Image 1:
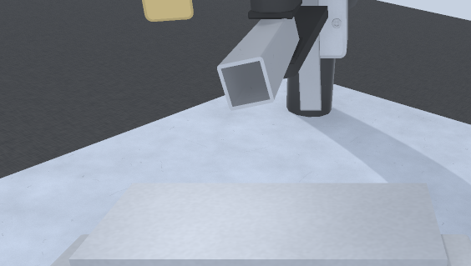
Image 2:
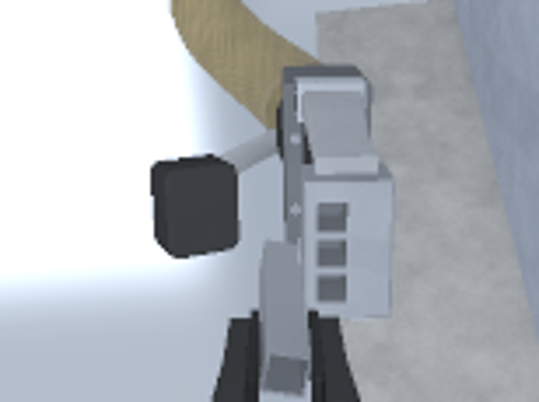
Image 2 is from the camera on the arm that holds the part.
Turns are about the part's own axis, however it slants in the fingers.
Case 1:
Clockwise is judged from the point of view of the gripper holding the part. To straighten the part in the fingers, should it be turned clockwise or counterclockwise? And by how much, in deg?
counterclockwise, 11.2°
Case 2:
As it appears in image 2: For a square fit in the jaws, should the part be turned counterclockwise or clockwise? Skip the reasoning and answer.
counterclockwise
